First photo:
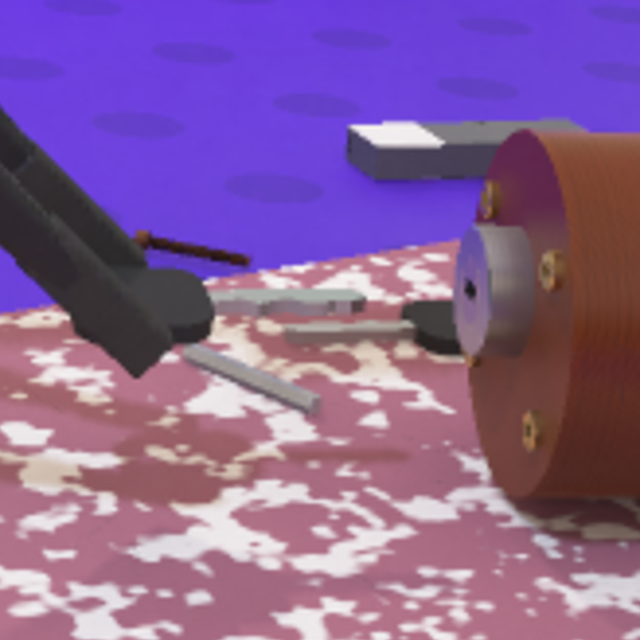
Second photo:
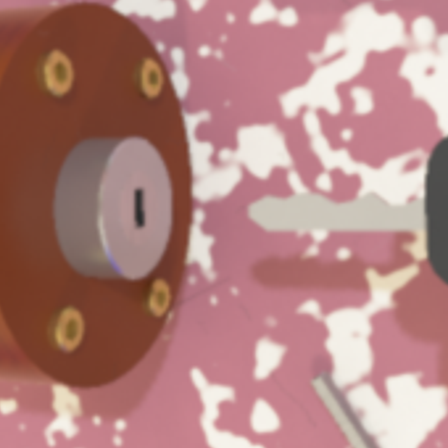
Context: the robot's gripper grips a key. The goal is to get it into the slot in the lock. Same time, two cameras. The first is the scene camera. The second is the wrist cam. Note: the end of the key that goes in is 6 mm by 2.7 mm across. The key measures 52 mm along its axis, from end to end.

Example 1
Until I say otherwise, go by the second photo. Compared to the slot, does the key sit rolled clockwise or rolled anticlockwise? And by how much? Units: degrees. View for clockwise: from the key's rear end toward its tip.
Can't tell exactly from this view: probably between 21° clockwise and 9° anticlockwise. I'd look again from closer, or from another side.
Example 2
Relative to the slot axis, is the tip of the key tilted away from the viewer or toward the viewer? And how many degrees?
toward, 2°
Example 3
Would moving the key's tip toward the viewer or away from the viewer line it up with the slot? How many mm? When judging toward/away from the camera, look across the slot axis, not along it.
toward, 2.7 mm
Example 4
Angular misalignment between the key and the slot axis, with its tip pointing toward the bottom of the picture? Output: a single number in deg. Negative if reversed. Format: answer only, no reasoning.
1
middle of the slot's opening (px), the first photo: [470, 290]
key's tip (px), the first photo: [364, 301]
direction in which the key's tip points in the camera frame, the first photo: [0.95, 0.04, 0.29]
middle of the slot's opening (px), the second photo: [139, 208]
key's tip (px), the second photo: [252, 211]
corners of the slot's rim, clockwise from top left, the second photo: [133, 189], [143, 187], [144, 226], [135, 228]
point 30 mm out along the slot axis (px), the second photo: [311, 210]
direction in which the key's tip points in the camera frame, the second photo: [-0.93, 0.01, 0.36]
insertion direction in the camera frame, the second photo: [-0.92, -0.01, 0.39]
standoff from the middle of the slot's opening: 19.1 mm
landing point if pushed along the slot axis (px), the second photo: [147, 209]
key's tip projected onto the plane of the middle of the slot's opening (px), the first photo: [468, 303]
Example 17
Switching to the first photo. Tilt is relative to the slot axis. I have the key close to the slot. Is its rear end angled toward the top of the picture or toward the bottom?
Bottom
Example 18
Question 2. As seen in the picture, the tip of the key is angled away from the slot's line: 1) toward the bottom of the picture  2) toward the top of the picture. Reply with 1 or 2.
2
